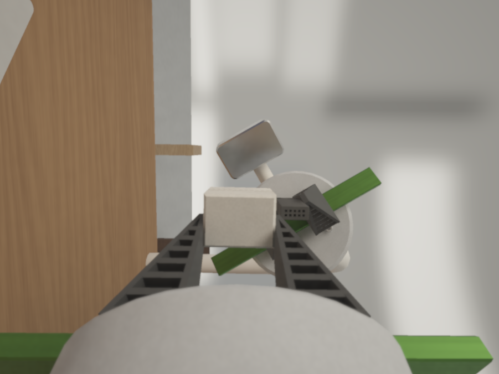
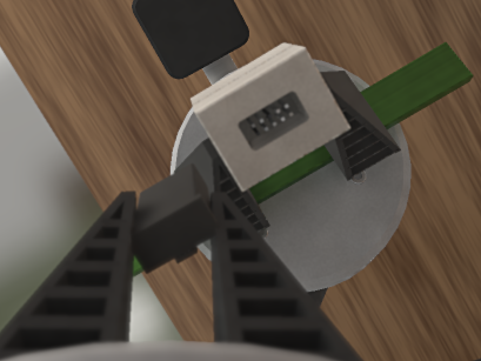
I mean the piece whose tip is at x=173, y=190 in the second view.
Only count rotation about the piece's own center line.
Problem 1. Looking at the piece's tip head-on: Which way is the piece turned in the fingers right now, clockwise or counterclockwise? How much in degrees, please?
clockwise, 31 deg
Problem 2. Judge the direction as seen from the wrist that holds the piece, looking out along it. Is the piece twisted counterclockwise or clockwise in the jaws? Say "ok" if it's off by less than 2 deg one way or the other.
counterclockwise
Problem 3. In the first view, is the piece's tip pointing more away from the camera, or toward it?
toward
